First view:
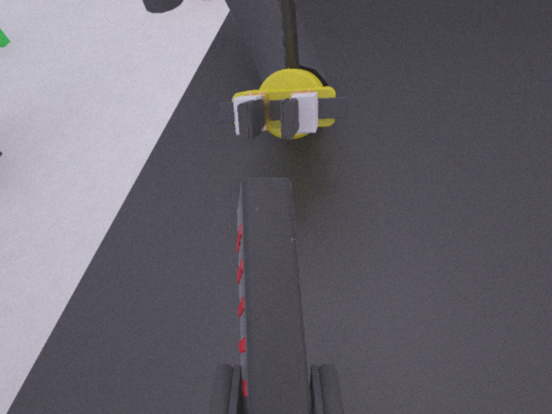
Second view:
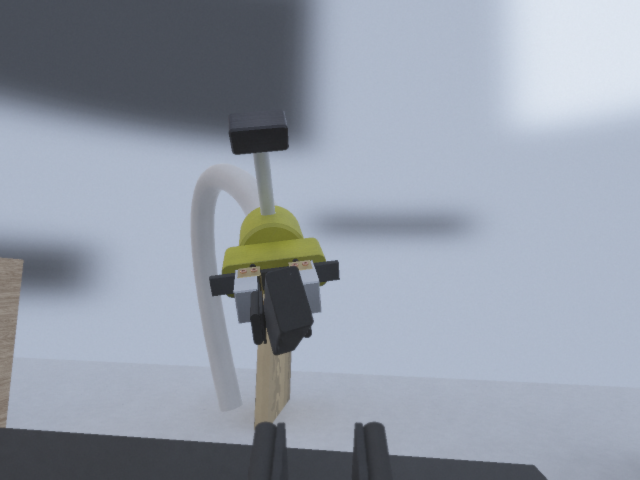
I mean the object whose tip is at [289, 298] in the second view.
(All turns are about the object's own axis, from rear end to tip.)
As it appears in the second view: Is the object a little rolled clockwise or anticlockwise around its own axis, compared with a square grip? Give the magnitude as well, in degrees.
8.5 deg anticlockwise
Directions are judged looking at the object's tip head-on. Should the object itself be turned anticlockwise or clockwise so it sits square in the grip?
clockwise
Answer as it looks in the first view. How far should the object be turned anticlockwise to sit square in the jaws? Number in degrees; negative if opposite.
8.5
